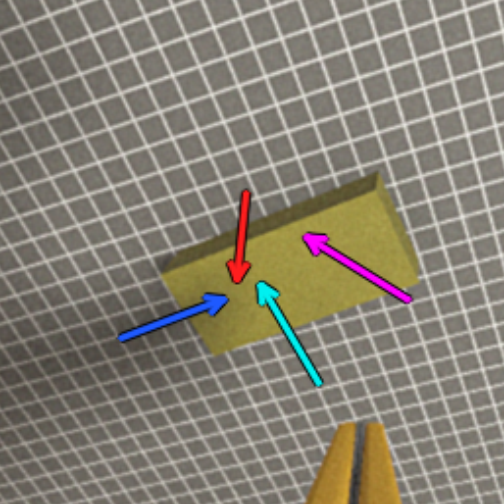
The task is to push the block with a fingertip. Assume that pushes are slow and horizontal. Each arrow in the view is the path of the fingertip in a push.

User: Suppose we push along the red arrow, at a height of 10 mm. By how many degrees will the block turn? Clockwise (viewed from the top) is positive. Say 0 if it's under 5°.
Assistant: -28
